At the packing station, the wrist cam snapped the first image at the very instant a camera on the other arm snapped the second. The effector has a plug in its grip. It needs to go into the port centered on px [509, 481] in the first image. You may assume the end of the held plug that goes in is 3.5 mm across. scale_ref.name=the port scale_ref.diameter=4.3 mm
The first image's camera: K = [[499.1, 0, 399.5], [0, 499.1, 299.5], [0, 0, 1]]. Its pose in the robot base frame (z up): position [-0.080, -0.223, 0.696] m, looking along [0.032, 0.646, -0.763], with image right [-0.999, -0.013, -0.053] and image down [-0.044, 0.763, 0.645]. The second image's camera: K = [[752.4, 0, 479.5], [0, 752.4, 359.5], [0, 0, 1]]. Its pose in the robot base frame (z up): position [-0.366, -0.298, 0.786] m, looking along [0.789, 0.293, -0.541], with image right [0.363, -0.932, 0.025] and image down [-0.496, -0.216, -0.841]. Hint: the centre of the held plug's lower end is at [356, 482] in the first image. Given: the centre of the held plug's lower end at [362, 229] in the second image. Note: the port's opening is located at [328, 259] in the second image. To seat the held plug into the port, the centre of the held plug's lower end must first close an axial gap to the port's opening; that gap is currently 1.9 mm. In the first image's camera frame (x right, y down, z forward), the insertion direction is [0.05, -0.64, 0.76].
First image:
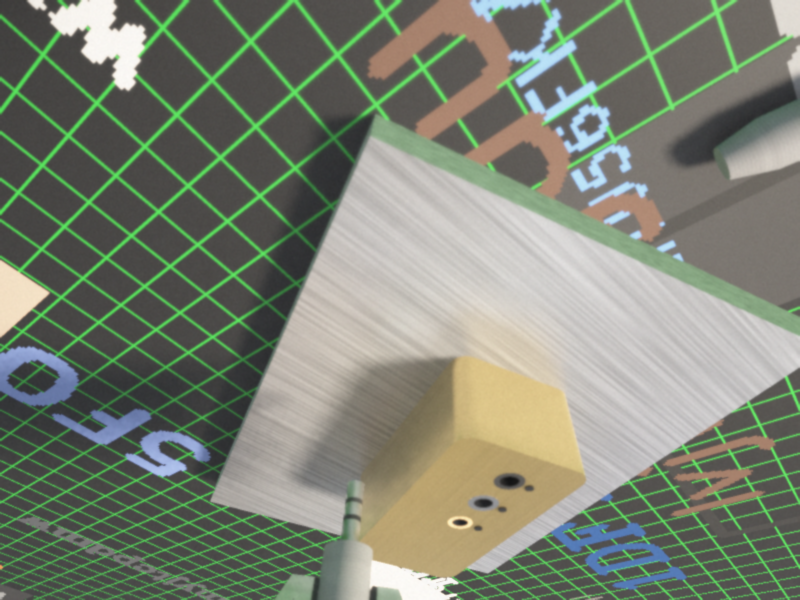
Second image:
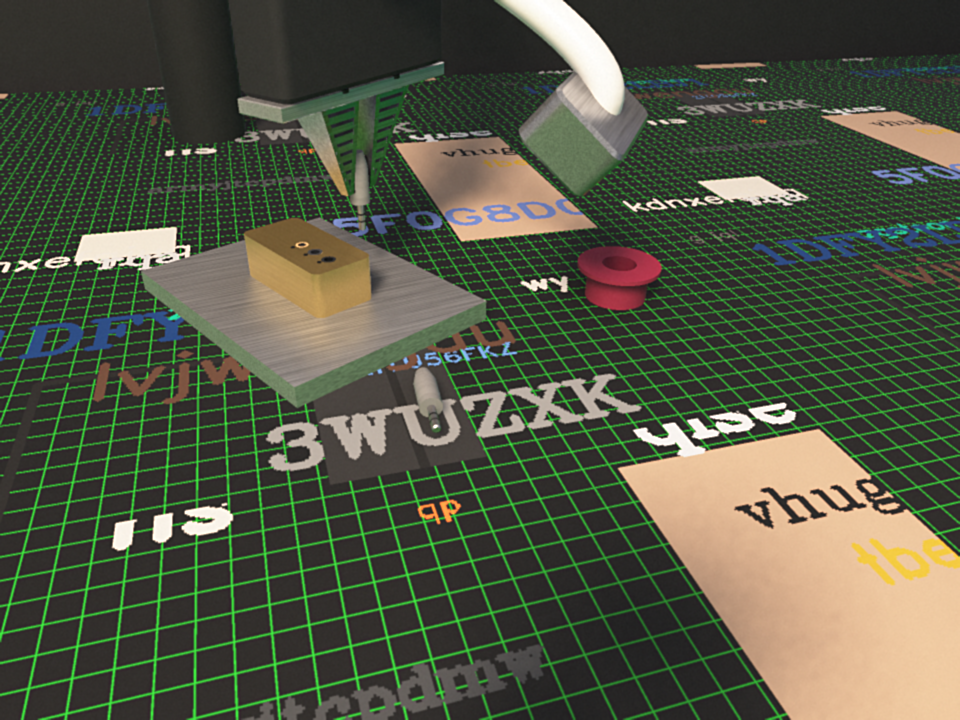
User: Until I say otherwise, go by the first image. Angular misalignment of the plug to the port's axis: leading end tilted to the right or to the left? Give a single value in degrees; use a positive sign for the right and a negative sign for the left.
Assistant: -1

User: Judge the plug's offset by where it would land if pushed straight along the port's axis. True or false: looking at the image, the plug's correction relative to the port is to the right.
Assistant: True

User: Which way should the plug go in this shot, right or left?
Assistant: It should go right.
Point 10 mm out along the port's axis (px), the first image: [515, 528]
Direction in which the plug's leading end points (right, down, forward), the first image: [0.04, -0.65, 0.76]
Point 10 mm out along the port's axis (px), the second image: [326, 238]
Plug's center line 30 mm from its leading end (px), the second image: [357, 168]
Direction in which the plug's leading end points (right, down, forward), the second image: [-0.01, 0.84, 0.55]
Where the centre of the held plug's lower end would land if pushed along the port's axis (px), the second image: [362, 233]
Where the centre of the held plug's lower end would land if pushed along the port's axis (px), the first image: [357, 474]

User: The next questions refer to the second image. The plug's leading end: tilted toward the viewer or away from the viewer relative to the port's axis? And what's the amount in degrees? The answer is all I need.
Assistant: 0°
